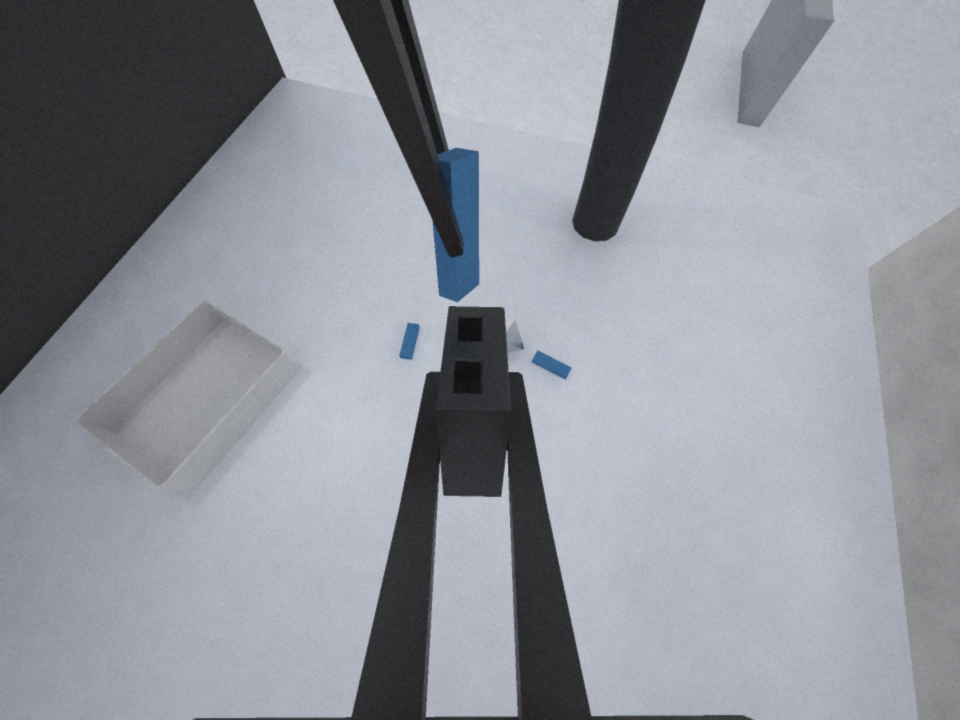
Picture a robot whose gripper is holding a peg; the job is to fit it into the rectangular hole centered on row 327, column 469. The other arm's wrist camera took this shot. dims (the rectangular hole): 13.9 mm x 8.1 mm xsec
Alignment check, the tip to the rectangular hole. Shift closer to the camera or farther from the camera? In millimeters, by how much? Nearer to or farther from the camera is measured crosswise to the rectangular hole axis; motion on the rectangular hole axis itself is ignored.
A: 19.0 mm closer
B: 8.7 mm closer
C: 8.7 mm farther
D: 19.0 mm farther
B
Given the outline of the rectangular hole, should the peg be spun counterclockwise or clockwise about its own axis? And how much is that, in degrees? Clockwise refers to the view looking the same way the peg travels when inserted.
counterclockwise, 32°
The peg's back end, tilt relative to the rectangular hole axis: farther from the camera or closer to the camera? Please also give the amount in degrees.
0°
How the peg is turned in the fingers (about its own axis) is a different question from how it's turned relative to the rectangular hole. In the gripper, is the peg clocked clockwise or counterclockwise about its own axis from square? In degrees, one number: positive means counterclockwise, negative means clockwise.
-32
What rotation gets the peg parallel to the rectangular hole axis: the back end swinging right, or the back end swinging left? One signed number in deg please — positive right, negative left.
1
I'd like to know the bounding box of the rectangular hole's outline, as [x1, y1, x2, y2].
[456, 315, 481, 340]
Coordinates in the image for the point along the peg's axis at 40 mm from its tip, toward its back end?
[453, 165]
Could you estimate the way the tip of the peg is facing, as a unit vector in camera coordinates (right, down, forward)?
[0.00, 0.74, 0.67]
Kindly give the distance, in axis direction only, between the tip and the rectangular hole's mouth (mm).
9.7 mm
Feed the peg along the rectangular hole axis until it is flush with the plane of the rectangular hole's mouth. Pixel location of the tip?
[460, 313]
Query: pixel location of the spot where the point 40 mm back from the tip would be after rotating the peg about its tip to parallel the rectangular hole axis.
[457, 165]
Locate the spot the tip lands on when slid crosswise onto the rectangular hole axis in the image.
[469, 304]
